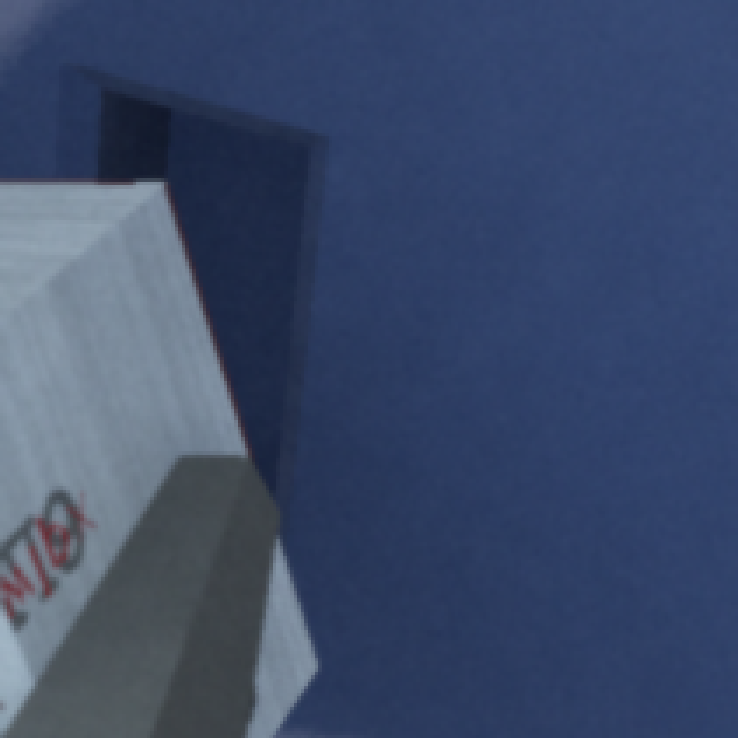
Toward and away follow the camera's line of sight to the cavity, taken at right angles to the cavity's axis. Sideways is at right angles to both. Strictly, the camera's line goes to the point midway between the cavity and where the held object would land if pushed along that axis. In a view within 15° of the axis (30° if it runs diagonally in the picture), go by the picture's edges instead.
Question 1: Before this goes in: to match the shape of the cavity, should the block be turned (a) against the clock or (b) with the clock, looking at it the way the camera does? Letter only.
b
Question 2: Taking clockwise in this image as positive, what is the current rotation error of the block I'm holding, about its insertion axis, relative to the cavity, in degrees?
-17°
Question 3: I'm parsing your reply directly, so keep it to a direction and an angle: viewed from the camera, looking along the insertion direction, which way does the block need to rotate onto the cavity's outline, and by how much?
clockwise 17°
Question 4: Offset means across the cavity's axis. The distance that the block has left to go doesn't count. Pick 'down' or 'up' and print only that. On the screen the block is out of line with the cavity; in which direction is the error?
down
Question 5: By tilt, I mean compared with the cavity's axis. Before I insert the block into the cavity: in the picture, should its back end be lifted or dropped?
Lifted
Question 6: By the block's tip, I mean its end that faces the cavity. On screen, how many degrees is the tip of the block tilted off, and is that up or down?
6°, up
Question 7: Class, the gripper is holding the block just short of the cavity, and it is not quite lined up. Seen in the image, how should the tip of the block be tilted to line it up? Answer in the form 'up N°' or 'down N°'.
down 6°
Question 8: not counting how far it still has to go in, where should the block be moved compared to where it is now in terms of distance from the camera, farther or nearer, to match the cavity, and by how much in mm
farther, 2 mm
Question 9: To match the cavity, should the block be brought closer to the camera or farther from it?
Farther
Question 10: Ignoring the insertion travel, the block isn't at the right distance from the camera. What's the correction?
Move it farther from the camera.
